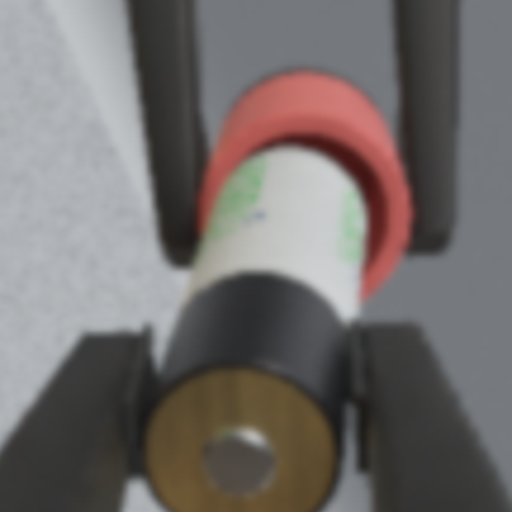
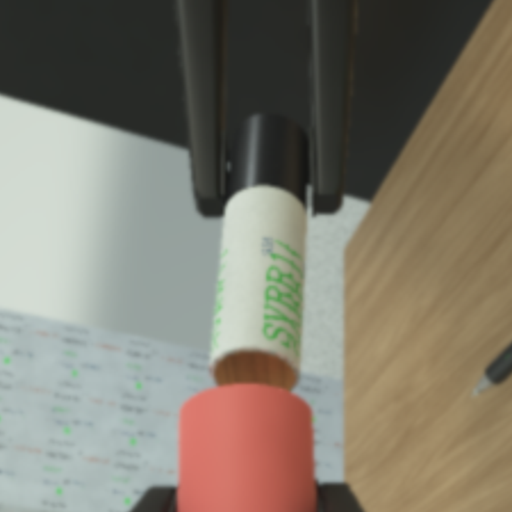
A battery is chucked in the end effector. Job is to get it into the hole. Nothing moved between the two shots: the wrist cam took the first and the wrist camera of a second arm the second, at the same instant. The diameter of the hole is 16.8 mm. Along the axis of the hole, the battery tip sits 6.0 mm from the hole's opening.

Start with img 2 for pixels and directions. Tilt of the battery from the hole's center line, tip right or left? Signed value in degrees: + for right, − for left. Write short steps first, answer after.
Tip at (254, 376)
50 mm back along its center line: (271, 146)
If it were straight, that would be at (251, 119)
The difference has a component of 20.4 px right
At about 5.59 px/mm, that's 20.4 / 5.59 = 3.6 mm
Its tail end leans asin(3.6 / 50) = 4° that way, so its tip points left
=> -4
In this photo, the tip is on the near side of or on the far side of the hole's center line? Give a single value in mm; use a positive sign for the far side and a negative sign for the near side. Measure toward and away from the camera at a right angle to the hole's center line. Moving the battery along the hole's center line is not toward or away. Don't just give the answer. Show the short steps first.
Tip at (254, 376), hole at (246, 414)
Gap along the axis ≈ 6.0 mm
Pushed straight in, it lands at (255, 411)
Its miss has a component of 2.7 px to the near side
Scale that way ≈ 2.81 px/mm
Offset = 2.7 / 2.81 = 1.0 mm
=> -1.0
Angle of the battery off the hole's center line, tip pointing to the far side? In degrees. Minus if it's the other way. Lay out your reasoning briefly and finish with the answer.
Tip at (254, 376)
50 mm back along its center line: (271, 146)
If it were straight, that would be at (251, 119)
The difference has a component of 24.3 px to the far side
At about 4.31 px/mm, that's 24.3 / 4.31 = 5.6 mm
Its tail end leans asin(5.6 / 50) = 6° that way, so its tip points to the near side
=> -6
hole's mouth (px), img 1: (305, 217)
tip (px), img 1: (289, 221)
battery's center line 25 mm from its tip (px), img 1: (269, 319)
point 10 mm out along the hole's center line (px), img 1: (305, 238)
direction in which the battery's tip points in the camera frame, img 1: [0.01, -0.43, 0.90]
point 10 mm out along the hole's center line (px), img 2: (245, 356)
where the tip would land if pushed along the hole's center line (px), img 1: (290, 208)
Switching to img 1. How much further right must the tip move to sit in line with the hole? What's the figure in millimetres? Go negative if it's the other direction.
+1.4
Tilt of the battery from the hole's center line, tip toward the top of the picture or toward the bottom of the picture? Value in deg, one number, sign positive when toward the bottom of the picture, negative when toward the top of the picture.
-7
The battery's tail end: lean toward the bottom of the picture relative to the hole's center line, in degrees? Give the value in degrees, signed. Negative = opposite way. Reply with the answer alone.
+7
